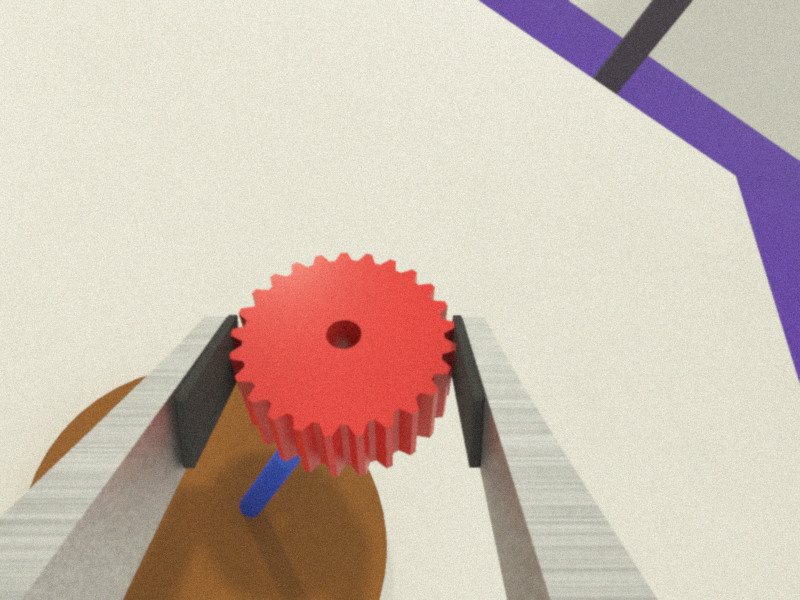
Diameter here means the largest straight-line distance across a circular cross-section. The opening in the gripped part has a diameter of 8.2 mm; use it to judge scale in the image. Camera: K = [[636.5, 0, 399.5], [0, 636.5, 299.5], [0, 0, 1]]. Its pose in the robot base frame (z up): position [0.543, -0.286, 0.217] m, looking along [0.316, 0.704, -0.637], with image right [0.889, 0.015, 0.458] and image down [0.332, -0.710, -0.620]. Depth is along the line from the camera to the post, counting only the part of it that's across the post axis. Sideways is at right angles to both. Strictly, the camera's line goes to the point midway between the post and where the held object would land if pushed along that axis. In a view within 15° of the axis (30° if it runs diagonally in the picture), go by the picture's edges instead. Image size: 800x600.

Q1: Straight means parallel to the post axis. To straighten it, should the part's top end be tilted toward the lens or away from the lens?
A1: Away from the lens, 17 degrees.
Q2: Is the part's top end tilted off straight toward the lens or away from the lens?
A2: Toward the lens, 17 degrees.
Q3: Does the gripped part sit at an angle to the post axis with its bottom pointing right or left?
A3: right
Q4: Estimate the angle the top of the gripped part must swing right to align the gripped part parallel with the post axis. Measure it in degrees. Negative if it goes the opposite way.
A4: 21
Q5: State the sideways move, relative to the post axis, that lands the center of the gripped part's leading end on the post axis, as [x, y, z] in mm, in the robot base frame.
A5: [1.7, 5.5, 0.0]
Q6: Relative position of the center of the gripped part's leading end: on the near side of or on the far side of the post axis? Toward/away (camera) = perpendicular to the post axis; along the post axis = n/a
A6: near side
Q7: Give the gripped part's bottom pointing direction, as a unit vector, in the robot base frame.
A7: [0.44, 0.10, -0.89]
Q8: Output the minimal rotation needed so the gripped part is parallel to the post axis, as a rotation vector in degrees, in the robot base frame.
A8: [-6, 26, 0]
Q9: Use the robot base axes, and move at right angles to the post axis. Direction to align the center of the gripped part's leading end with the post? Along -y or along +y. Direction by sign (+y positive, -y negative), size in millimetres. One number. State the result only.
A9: 5.5
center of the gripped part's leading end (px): (348, 380)
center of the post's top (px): (287, 456)
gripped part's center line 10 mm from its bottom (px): (346, 358)
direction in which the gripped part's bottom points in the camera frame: [-0.01, 0.63, 0.78]
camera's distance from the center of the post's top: 20.6 cm
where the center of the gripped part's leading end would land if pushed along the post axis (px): (279, 471)
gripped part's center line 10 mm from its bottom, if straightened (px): (364, 357)
